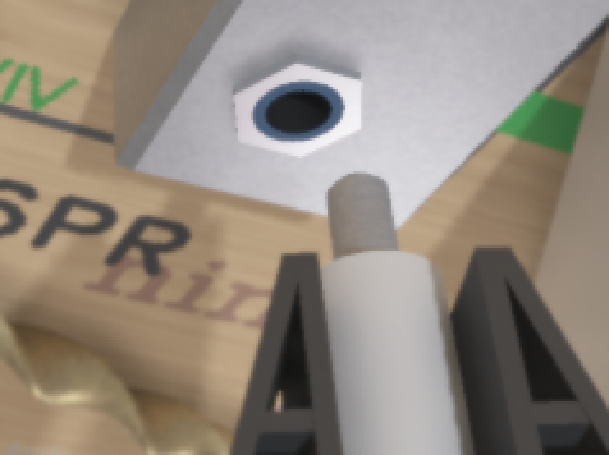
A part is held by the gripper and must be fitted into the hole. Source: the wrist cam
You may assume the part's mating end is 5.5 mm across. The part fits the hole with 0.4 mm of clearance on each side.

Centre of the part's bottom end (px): [356, 186]
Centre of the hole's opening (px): [298, 112]
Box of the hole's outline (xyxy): [264, 89, 331, 134]
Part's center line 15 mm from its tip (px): [377, 332]
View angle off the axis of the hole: 49.9°
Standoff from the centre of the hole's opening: 11.3 mm
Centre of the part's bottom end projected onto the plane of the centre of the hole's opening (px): [342, 88]
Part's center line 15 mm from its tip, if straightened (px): [376, 333]
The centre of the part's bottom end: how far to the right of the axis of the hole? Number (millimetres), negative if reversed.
4.3
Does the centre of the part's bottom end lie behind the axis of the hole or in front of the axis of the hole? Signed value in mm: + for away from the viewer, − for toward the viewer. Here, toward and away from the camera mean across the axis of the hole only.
-2.4
